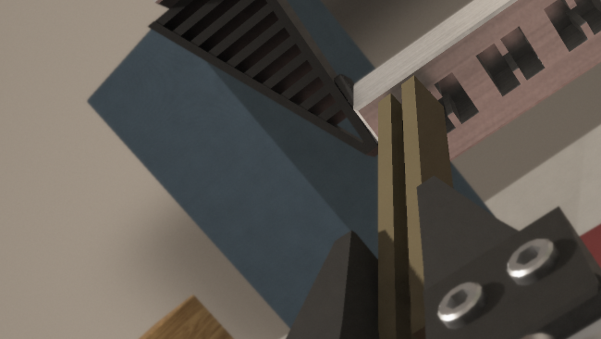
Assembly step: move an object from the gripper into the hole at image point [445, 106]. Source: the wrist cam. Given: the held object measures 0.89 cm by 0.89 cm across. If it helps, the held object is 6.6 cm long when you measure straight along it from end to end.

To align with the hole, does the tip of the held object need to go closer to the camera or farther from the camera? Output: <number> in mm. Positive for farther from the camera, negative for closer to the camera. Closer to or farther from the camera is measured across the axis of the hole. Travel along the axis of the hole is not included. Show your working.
Tip at (411, 104), hole at (445, 106)
Gap along the axis ≈ 7.4 mm
Pushed straight in, it lands at (409, 93)
Its miss has a component of 21.3 px closer to the camera
Scale that way ≈ 4.8 px/mm
Offset = 21.3 / 4.8 = 4.4 mm
Answer: +4.4

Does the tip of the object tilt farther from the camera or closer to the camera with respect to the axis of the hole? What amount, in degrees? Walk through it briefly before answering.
Tip at (411, 104)
50 mm back along its center line: (421, 276)
If it were straight, that would be at (430, 215)
The difference has a component of 60.6 px farther from the camera
At about 6.23 px/mm, that's 60.6 / 6.23 = 9.7 mm
Its rear end leans asin(9.7 / 50) = 11° that way, so its tip points closer to the camera
Answer: 11° closer

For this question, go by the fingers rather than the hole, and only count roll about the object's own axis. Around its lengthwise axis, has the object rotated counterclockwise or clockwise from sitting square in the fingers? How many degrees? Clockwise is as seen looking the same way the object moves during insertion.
6° counterclockwise

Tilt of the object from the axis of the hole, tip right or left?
right

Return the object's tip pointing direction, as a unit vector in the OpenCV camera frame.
[-0.06, -0.63, 0.78]

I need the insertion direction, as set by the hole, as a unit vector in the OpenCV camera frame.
[-0.09, -0.45, 0.89]
